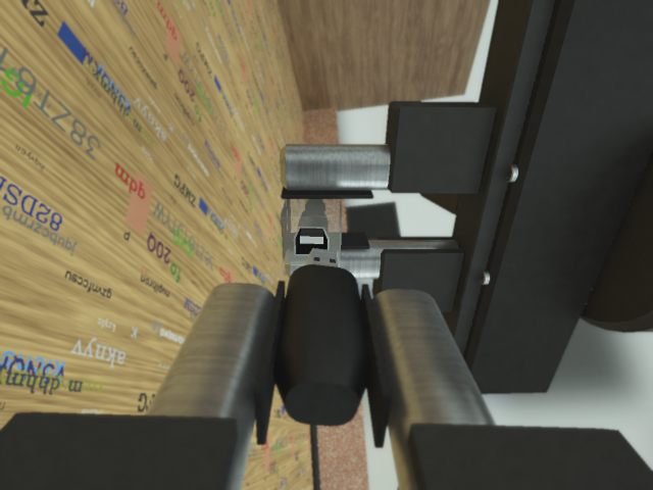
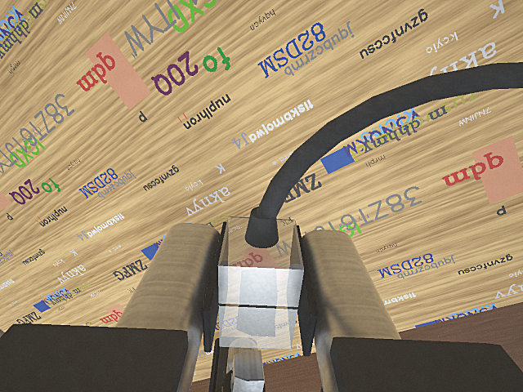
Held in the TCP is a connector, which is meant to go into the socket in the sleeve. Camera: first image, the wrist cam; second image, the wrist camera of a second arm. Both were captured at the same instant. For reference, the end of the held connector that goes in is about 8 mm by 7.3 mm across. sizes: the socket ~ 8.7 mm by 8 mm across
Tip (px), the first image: (322, 262)
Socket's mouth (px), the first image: (311, 241)
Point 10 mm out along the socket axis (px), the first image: (309, 260)
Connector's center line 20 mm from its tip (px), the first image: (322, 311)
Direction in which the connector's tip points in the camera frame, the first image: [-0.01, -0.42, 0.91]
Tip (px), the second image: (248, 364)
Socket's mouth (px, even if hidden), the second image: (256, 318)
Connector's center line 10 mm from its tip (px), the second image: (245, 387)
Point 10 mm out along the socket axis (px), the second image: (254, 344)
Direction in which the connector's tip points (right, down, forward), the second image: [0.12, -0.89, -0.45]
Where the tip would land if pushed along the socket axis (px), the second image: (250, 330)
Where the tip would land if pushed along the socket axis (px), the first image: (323, 237)
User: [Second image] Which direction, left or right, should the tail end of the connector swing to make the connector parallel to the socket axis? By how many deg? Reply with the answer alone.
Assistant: 3° right
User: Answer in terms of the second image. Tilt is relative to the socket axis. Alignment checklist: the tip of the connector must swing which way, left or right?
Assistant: left
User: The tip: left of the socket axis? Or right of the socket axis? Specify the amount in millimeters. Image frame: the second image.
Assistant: 1.1 mm left
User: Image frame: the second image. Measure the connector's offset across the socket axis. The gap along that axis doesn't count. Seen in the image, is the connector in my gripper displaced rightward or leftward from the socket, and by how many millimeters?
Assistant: Leftward, 1.1 mm
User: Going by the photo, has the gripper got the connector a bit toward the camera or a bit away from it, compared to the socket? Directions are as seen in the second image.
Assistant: A bit toward the camera, 3.4 mm.
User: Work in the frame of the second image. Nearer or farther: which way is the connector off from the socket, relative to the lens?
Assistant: Nearer
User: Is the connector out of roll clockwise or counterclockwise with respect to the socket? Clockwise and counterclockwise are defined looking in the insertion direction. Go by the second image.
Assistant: Clockwise
